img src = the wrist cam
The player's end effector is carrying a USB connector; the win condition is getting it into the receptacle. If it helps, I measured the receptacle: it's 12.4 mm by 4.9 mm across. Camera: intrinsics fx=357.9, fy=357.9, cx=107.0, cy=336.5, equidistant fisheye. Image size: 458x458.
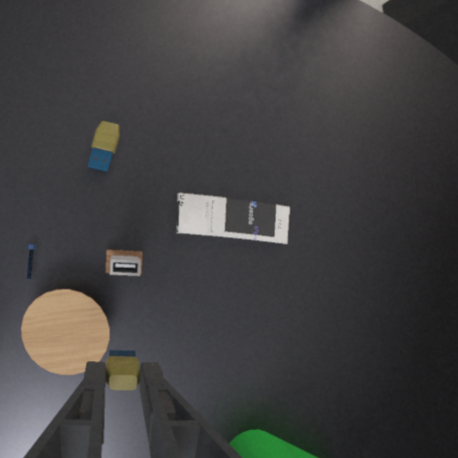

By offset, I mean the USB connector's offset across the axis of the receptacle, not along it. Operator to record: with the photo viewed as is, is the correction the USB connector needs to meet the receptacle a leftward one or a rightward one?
Rightward

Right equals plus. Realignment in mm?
1.7 mm

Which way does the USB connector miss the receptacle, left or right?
left

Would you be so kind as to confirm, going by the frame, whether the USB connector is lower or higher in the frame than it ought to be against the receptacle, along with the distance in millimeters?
Lower, 37.4 mm

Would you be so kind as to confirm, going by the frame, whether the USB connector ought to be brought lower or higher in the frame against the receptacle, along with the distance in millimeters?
Higher, 37.4 mm

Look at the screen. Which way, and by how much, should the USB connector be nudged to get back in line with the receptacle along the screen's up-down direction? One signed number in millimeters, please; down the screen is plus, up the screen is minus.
-37.4 mm

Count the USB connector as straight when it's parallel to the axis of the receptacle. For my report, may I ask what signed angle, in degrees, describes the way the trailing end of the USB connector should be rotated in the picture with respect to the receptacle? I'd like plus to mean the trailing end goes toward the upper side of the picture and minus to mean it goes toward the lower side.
+2°

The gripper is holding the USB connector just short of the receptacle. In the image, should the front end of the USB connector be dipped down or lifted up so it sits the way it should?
down
